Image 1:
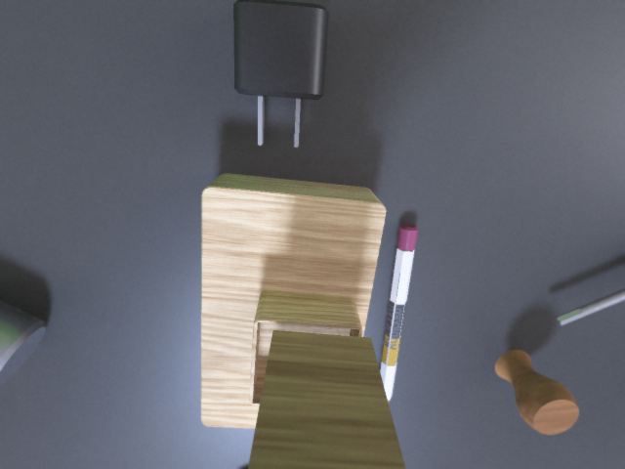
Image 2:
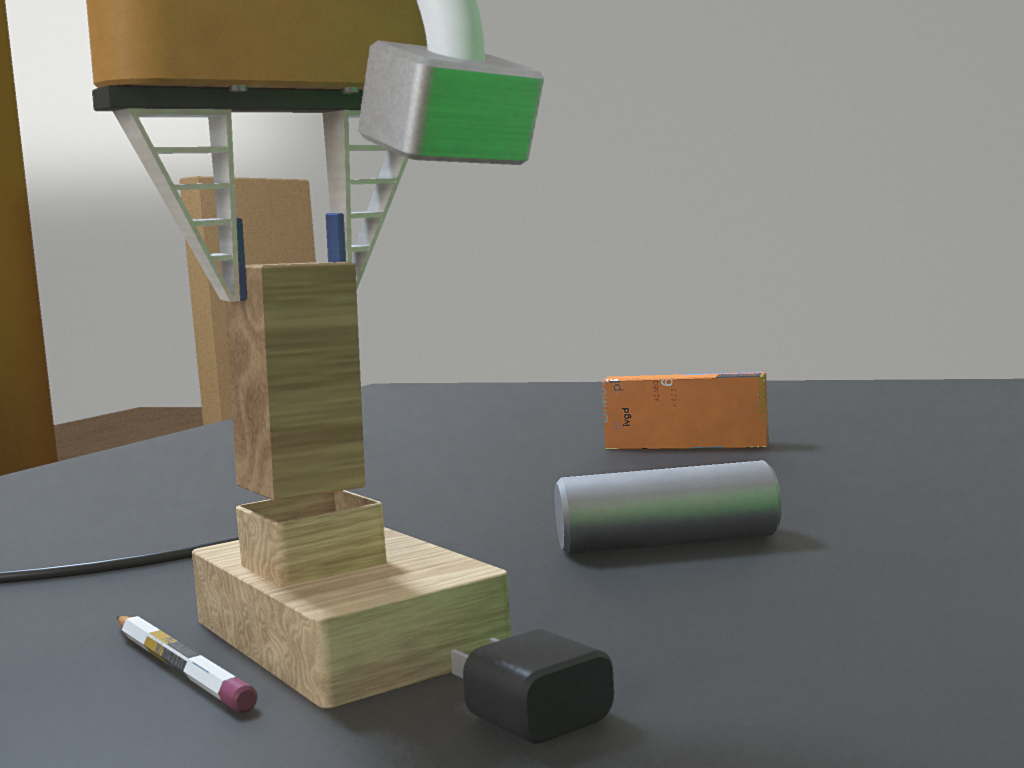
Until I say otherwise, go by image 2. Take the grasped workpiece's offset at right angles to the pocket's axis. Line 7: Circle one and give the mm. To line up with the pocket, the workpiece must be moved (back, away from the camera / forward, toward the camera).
Back, away from the camera, 5.1 mm
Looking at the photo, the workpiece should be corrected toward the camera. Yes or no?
No
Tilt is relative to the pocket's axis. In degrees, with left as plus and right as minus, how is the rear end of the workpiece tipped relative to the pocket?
-2°
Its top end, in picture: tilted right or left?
right
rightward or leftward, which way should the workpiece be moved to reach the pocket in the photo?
rightward
